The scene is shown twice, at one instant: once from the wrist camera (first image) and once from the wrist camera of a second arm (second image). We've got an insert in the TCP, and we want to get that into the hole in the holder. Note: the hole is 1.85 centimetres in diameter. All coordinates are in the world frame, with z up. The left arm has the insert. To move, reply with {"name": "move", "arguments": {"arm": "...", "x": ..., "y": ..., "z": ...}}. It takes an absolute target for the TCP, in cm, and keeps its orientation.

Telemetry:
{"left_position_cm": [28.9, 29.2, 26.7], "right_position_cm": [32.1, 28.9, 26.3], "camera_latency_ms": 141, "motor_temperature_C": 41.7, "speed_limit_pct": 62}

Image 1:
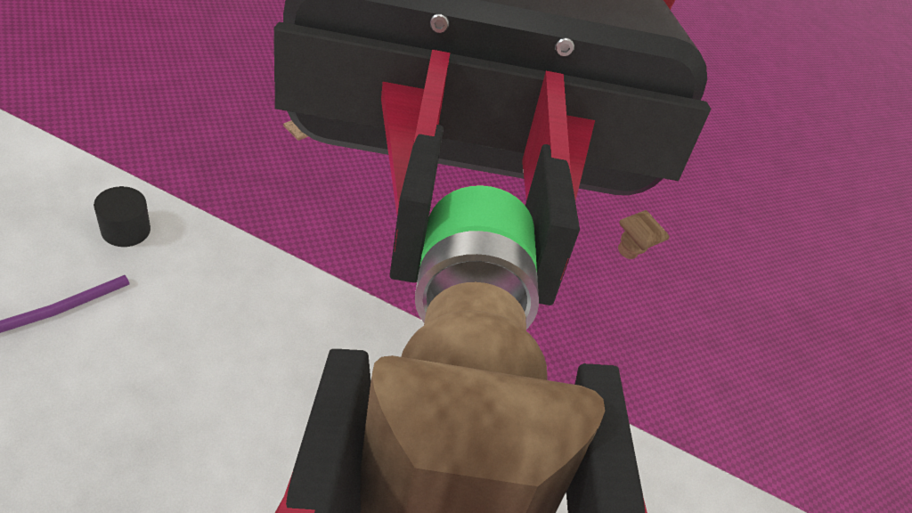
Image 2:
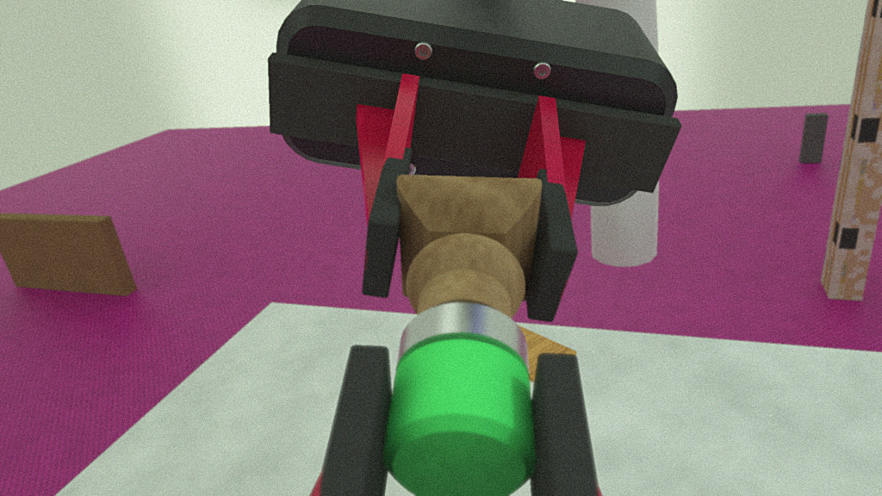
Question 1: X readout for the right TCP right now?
32.1 cm
